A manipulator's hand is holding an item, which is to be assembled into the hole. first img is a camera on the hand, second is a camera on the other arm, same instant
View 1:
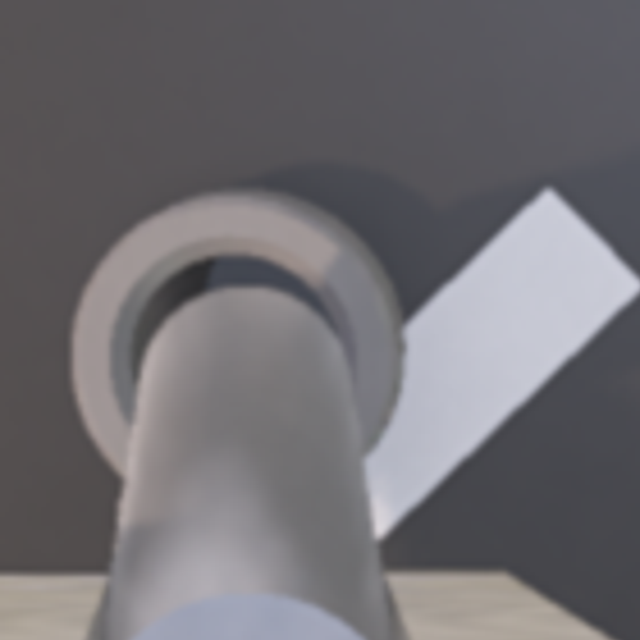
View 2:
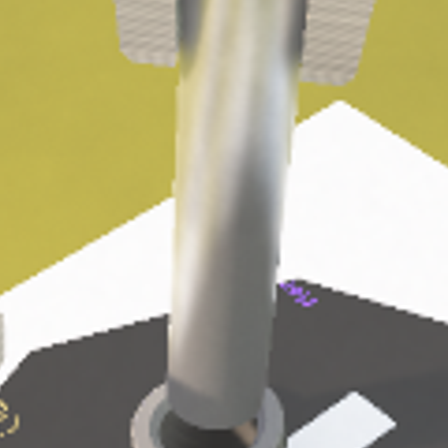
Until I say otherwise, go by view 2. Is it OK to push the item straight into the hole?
No. Tilt the item's tail end 8° left and 4° away from the camera, pivoting on its tip. Move the item 1.3 mm left and 1.0 mm away from the camera. Then guide it straight in.
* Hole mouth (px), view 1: [232, 361]
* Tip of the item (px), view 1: [245, 391]
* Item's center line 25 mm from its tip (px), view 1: [246, 488]
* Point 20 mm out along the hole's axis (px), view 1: [168, 417]
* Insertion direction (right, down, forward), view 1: [0.15, -0.17, 0.97]
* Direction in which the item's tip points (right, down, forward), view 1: [0.00, -0.21, 0.98]
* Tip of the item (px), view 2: [215, 391]
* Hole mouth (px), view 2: [207, 422]
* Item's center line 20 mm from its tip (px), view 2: [225, 257]
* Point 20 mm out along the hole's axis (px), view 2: [188, 290]
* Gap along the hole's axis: 5.9 mm
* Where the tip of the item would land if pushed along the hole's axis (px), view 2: [220, 427]
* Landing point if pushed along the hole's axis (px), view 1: [262, 376]

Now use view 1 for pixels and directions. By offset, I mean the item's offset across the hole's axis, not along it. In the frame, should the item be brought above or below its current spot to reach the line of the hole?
Above

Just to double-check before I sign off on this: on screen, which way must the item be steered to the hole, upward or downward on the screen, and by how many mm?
Upward, 0.7 mm
